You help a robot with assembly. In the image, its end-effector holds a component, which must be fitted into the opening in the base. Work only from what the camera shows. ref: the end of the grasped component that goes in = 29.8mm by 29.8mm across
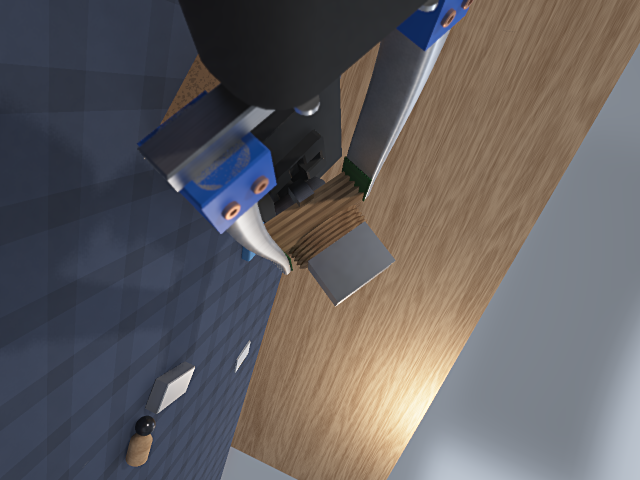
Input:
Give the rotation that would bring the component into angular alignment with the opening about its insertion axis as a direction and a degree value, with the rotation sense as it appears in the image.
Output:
anticlockwise 6 deg

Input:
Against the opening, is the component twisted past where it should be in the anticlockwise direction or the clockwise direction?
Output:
clockwise

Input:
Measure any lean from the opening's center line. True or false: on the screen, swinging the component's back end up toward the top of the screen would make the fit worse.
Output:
False

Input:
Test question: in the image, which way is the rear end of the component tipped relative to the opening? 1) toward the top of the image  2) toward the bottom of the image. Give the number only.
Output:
2

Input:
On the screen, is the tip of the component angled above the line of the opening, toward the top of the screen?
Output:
Yes

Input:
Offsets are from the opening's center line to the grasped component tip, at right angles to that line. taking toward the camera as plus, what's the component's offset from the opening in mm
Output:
-4.3 mm

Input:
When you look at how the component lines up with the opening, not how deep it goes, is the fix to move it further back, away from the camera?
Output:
No

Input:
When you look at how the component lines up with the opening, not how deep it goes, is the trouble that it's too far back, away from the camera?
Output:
Yes

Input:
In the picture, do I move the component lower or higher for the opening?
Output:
Move it higher in the picture.

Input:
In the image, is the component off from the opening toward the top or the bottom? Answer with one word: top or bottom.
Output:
bottom
